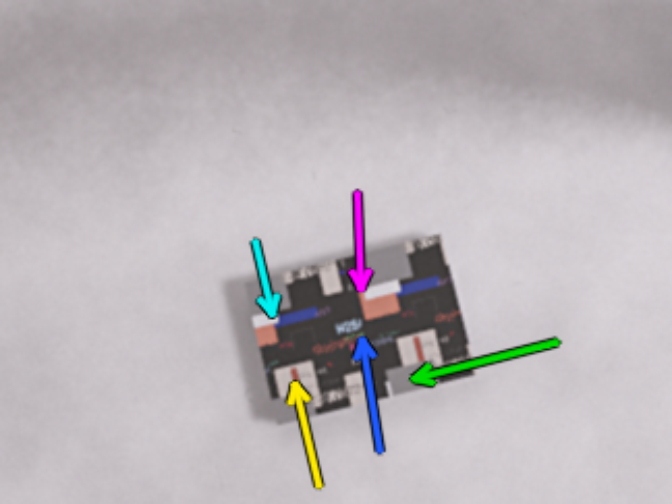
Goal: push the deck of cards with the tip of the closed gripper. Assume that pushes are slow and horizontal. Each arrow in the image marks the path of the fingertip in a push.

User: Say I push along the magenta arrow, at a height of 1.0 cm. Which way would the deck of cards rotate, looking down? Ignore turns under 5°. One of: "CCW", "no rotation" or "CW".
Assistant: no rotation

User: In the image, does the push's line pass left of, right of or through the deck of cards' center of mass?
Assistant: Through it

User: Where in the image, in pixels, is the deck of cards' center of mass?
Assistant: (361, 328)

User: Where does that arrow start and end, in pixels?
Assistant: From (357, 193) to (361, 288)
